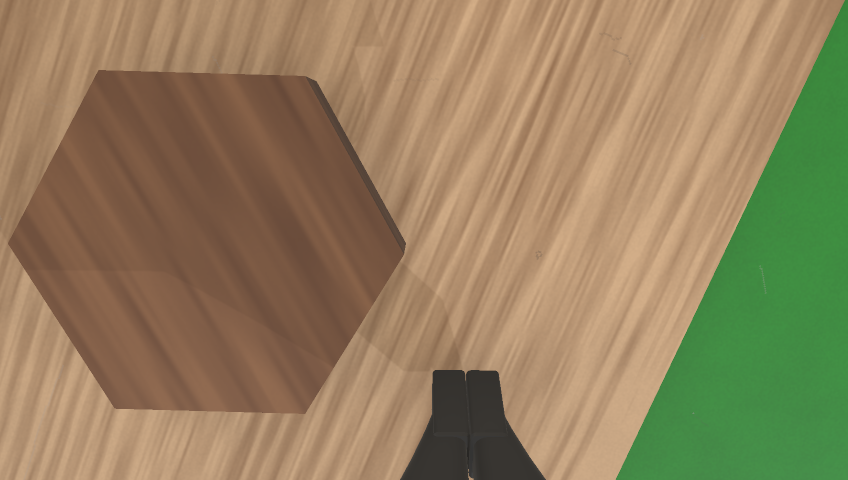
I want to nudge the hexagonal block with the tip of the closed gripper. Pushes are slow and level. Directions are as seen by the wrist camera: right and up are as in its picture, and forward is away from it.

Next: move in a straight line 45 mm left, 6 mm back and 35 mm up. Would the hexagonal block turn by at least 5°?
Yes.

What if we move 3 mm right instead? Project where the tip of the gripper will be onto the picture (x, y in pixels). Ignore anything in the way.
(477, 391)
